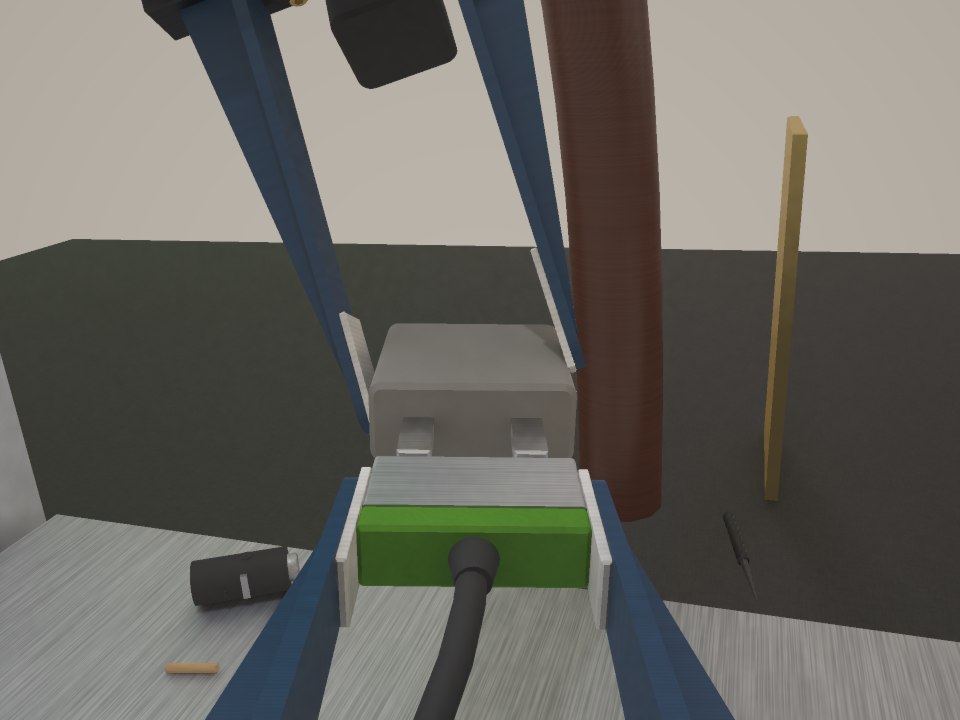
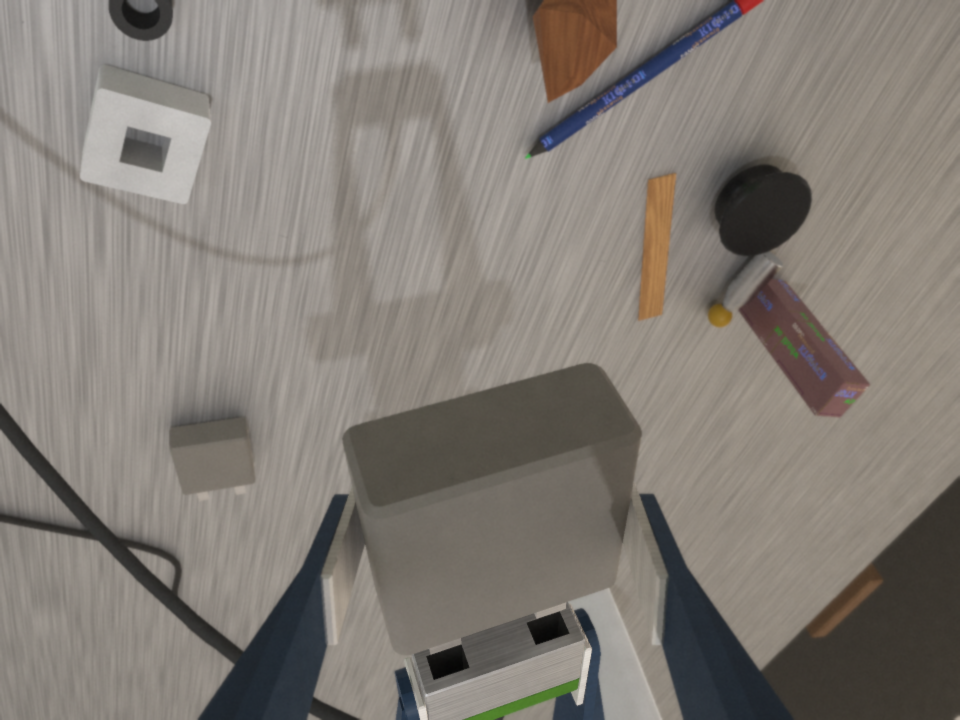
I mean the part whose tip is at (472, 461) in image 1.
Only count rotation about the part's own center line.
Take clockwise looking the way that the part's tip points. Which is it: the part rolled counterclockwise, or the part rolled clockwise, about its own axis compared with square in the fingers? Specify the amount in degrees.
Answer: Counterclockwise, 20°
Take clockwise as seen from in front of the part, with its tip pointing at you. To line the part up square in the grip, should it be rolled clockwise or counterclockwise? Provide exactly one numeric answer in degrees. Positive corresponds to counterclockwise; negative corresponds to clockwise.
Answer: +20
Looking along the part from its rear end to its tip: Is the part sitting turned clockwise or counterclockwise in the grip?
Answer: Counterclockwise
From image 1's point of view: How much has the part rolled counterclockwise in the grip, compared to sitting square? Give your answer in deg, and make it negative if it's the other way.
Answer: -20
